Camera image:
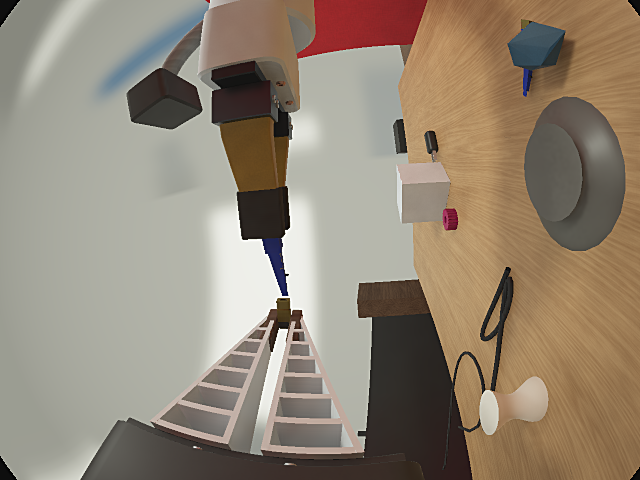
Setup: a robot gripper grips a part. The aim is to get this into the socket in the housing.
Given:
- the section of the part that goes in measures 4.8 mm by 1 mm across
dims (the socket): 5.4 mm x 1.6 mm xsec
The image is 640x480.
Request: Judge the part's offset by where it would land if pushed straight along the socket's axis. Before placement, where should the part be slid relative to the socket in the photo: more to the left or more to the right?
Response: It should be slid more to the left.
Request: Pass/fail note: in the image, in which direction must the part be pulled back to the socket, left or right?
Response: Left
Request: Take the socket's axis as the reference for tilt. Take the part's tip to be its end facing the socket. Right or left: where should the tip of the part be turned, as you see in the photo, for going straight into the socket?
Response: left
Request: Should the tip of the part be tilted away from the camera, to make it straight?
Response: No
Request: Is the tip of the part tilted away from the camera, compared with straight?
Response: Yes
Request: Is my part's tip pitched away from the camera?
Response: Yes.
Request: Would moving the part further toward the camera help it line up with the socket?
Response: Yes
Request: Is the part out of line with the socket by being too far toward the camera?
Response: No
